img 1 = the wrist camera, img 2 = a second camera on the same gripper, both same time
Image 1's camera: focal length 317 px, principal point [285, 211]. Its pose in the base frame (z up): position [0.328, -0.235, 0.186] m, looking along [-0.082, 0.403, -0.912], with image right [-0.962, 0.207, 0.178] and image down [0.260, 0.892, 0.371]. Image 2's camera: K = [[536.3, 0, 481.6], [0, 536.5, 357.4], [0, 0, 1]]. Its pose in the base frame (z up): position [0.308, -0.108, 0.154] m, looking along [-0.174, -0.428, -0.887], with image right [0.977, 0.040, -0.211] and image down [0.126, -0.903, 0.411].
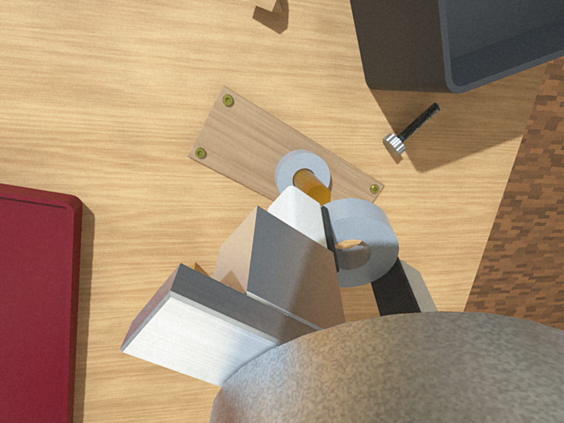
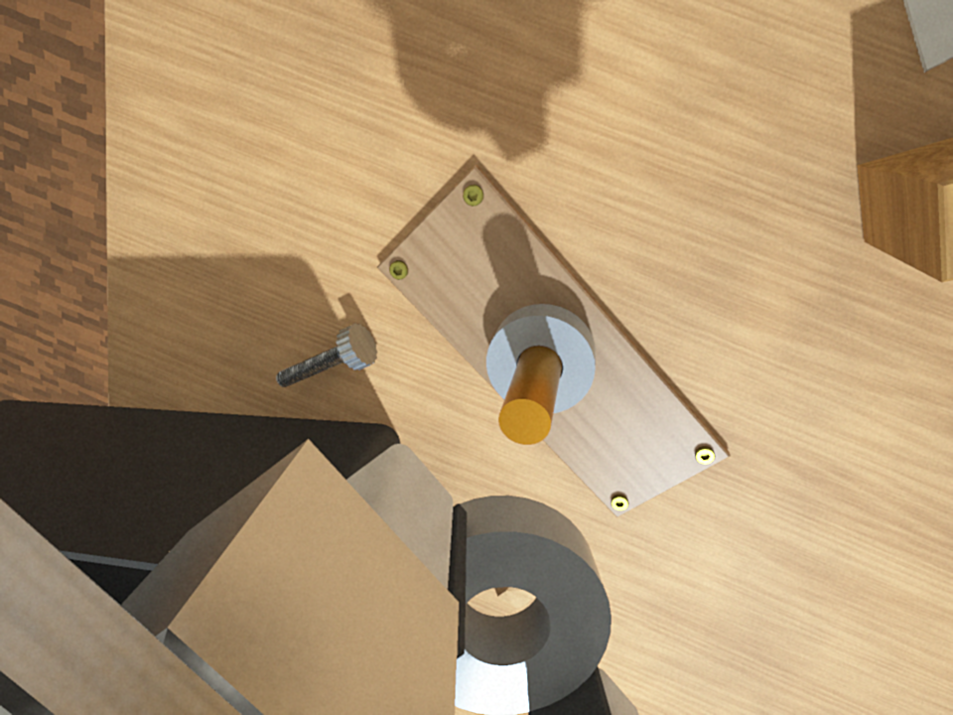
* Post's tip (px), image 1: [318, 197]
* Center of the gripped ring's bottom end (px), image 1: [345, 234]
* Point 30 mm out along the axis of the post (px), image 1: [339, 222]
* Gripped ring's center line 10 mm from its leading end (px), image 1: [350, 254]
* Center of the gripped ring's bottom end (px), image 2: [500, 580]
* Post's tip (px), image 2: [524, 422]
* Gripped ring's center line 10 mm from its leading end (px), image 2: [503, 625]
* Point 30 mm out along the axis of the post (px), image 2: [502, 505]
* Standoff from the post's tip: 45.2 mm
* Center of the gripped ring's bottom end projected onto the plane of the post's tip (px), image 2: [534, 433]
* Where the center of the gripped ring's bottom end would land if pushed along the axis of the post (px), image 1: [312, 194]
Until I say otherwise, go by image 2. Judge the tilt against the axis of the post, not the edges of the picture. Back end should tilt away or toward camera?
away
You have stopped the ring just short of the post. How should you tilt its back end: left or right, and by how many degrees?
Left, 11°
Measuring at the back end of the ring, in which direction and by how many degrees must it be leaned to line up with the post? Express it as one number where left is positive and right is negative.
+11°
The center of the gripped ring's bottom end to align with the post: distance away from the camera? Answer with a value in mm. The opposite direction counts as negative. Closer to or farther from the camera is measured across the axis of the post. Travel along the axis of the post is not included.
-2.2
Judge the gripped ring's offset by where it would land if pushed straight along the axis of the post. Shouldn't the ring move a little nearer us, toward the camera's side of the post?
Yes
